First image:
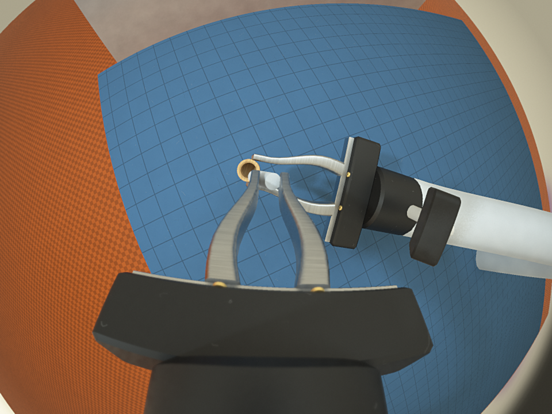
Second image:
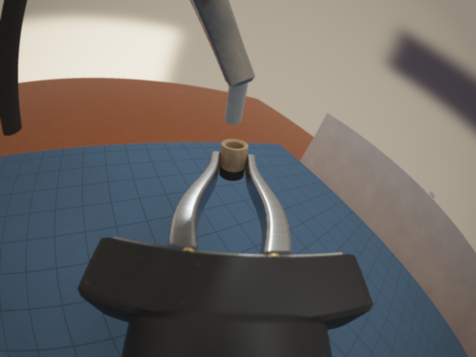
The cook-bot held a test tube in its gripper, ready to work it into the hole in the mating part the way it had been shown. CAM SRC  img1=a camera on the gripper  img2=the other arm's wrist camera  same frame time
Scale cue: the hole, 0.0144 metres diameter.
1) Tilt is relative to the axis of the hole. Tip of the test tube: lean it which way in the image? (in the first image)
Right
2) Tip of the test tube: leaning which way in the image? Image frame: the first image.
Left
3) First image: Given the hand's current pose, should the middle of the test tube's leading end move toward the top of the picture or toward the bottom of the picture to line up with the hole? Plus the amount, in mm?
5.0 mm up
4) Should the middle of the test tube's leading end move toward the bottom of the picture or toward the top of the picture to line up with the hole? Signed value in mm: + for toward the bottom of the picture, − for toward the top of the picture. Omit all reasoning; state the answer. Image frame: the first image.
-5.0
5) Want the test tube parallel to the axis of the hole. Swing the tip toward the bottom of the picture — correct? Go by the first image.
yes
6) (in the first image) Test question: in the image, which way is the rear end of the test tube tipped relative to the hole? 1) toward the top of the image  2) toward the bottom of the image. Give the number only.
2
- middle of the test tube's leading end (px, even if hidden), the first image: x=254, y=176
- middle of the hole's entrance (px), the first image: x=248, y=170
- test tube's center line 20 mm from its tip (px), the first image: x=262, y=178
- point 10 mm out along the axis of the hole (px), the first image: x=247, y=170
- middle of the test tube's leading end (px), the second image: x=232, y=120
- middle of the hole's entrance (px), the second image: x=234, y=144
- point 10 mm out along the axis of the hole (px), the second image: x=236, y=132
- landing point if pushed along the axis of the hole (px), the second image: x=229, y=147
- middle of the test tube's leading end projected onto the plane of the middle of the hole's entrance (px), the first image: x=255, y=175
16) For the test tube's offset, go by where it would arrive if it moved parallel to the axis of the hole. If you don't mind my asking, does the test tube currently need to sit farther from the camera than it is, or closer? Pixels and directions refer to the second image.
farther
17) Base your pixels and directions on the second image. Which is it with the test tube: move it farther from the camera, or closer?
Move it farther from the camera, 7.3 mm.
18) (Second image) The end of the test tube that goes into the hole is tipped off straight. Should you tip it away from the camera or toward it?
toward
